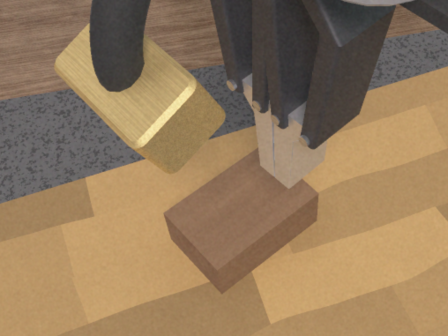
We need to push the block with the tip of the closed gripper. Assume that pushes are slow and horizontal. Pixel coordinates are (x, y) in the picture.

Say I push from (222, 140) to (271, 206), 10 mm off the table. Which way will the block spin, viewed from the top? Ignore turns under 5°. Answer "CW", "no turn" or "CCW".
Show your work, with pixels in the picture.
In the picture, it goes mostly down.
The center of mass is at (243, 216). Projected to the push's height, it's at (243, 221).
The push's line passes right of the center of mass.
Pushing down, right of the center of mass, turns it clockwise.
Answer: CW
